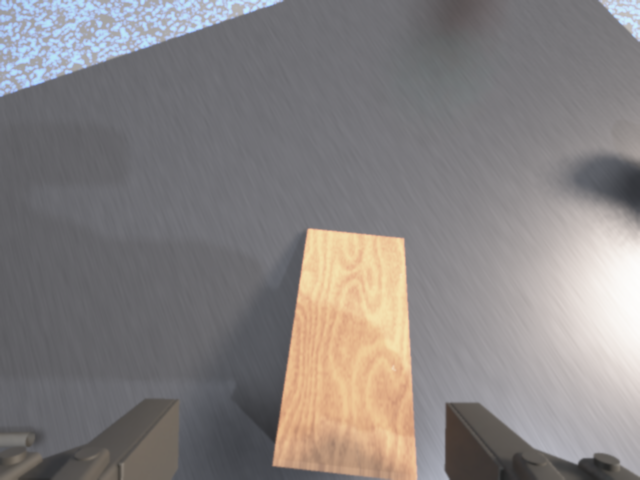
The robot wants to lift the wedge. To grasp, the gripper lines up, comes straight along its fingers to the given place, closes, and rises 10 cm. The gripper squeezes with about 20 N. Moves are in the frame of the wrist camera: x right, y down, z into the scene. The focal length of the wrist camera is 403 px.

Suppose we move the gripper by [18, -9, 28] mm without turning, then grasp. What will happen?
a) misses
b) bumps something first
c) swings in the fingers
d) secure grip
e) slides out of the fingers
d

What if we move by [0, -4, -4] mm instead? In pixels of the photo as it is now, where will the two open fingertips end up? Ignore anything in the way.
[173, 426] and [449, 429]

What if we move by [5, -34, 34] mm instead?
[223, 301] and [430, 304]
